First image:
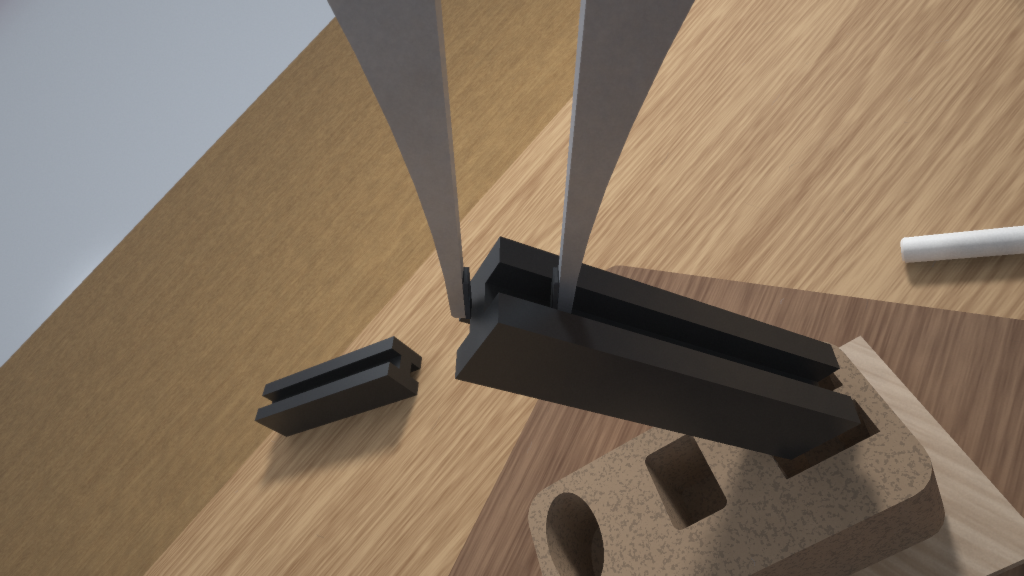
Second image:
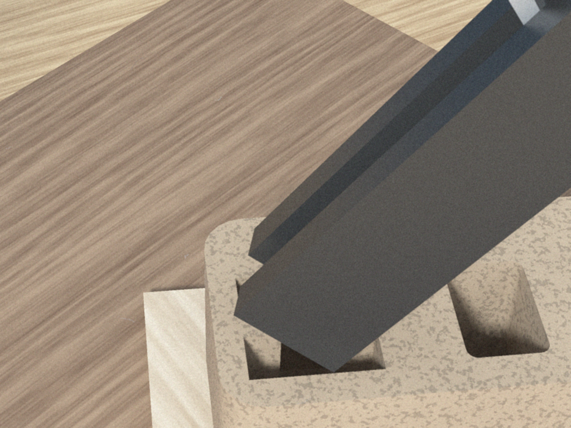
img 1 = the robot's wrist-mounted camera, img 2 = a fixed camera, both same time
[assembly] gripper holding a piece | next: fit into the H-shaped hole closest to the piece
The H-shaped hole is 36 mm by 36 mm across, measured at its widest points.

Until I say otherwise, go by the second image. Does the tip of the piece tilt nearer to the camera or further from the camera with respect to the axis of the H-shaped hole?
Further
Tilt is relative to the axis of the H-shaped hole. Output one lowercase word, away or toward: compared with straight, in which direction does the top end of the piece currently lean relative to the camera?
toward
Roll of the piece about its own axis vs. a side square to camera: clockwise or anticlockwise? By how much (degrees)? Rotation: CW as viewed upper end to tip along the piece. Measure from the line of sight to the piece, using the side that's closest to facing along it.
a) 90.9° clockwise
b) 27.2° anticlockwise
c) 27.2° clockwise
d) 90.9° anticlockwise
b
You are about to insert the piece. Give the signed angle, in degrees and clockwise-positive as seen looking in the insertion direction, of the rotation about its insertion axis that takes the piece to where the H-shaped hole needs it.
-16.1°
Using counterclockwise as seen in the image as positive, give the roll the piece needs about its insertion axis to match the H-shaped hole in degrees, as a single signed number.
16.1
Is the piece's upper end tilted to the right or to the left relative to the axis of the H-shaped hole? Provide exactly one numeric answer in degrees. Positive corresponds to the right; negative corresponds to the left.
32.5
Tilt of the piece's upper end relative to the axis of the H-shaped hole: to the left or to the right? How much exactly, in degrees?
32.5° right
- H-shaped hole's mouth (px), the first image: (804, 415)
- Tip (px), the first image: (811, 402)
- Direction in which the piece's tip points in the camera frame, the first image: [0.91, 0.27, 0.33]
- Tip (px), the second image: (293, 299)
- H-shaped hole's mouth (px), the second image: (308, 322)
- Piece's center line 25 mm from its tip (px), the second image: (348, 250)
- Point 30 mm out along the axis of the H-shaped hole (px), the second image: (313, 245)
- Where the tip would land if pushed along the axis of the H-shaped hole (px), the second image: (292, 320)
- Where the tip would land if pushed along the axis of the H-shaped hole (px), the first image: (816, 412)
